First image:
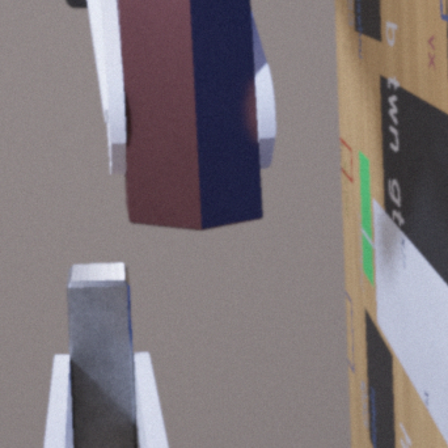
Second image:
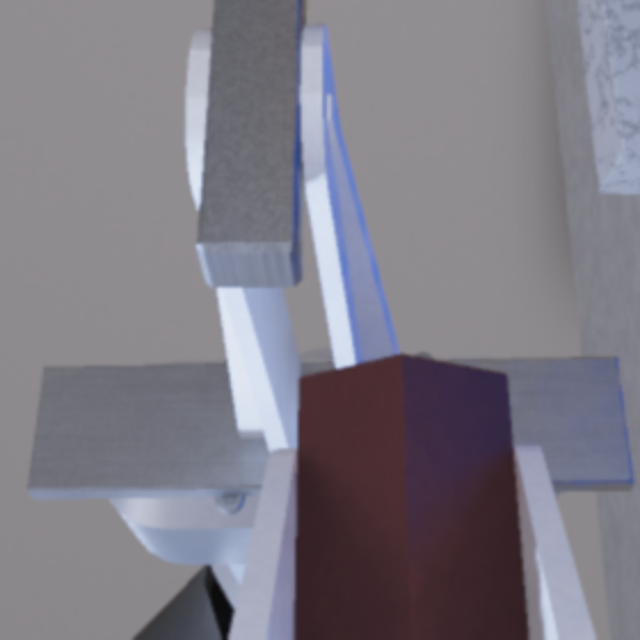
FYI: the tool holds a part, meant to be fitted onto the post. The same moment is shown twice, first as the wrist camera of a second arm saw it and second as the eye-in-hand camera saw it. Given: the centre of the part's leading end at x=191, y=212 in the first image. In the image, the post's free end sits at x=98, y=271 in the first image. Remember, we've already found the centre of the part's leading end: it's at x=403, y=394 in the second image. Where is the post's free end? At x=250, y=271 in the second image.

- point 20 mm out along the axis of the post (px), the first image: x=92, y=141
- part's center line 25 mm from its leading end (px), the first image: x=182, y=43
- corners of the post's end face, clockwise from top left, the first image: x=73, y=264, x=123, y=263, x=124, y=279, x=71, y=280
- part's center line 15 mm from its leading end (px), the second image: x=409, y=574
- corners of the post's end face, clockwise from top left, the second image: x=203, y=253, x=289, y=252, x=294, y=287, x=212, y=288
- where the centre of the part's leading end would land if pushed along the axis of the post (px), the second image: x=399, y=290
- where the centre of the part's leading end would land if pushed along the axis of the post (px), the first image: x=194, y=280
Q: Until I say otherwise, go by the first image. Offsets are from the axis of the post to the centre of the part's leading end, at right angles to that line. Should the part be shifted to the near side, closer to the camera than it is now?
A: No
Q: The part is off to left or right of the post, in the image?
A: Right
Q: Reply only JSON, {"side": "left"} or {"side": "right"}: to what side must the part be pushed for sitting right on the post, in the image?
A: {"side": "left"}
